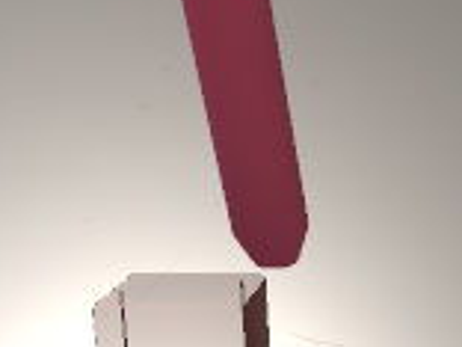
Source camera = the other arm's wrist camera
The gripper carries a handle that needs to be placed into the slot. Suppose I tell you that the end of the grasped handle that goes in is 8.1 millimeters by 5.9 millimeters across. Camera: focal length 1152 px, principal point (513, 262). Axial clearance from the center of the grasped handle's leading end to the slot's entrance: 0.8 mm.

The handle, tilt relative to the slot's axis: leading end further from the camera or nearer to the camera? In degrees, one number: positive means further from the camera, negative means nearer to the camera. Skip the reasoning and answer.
18

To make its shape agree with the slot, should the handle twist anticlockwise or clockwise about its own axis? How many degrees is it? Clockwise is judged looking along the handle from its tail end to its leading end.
Anticlockwise, 4°

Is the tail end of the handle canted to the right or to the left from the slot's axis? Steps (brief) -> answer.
Leading end at (276, 259)
20 mm back along its center line: (243, 89)
If it were straight, that would be at (265, 71)
The difference has a component of 25.1 px to the left
At about 10.19 px/mm, that's 25.1 / 10.19 = 2.5 mm
Its tail end leans asin(2.5 / 20) = 7° that way, so its leading end points to the right
Answer: Left

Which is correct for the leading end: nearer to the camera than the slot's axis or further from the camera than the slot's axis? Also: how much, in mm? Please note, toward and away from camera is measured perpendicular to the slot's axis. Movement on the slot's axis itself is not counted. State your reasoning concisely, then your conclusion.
Leading end at (276, 259), slot at (182, 288)
Gap along the axis ≈ 0.8 mm
Pushed straight in, it lands at (277, 266)
Its miss has a component of 15.6 px further from the camera
Scale that way ≈ 2.54 px/mm
Offset = 15.6 / 2.54 = 6.1 mm
Answer: Further, 6.1 mm

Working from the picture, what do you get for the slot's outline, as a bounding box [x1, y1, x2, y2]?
[120, 275, 243, 302]

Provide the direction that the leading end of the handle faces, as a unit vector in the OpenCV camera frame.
[0.05, 0.83, 0.56]

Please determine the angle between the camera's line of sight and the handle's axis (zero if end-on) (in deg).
58°

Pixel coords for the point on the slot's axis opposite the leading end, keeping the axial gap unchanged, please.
(181, 280)
